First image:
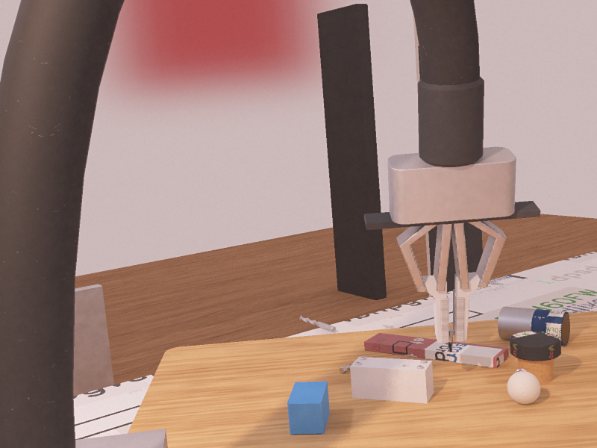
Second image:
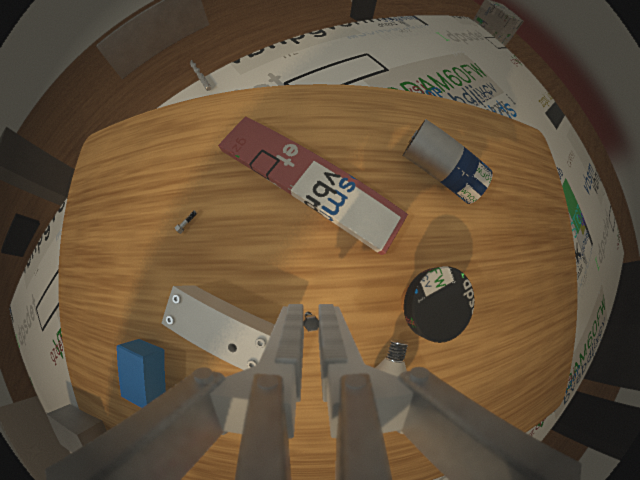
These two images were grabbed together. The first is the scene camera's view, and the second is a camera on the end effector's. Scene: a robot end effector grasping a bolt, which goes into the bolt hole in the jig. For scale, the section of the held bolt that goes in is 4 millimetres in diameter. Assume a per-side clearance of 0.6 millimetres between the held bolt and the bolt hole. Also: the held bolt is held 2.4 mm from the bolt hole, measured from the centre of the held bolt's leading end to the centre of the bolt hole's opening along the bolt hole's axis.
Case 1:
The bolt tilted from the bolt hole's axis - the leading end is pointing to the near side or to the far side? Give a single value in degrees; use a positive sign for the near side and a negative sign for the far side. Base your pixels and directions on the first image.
-2
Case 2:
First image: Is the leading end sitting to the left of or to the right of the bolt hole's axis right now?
Right
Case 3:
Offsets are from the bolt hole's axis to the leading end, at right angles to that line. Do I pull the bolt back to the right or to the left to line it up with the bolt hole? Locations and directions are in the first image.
left
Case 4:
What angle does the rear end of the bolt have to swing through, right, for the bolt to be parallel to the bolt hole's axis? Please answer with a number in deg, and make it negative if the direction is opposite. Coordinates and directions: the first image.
-5
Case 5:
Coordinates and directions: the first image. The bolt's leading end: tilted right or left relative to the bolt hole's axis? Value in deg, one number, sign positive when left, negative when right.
+5
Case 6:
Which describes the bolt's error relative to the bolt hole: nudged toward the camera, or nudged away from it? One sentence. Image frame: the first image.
It's nudged away from the camera.
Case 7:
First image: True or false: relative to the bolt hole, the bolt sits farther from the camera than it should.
True
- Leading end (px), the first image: (449,351)
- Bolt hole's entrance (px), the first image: (405,365)
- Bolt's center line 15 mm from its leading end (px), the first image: (450,334)
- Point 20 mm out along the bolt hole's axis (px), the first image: (404,342)
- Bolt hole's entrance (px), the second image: (232,347)
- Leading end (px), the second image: (308,315)
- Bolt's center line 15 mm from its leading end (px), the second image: (311,322)
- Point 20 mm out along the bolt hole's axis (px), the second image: (218,359)
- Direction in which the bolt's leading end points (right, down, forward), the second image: [-0.13, 0.13, 0.98]
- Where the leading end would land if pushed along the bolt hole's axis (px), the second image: (308,314)
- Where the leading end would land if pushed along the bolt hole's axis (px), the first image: (450,354)
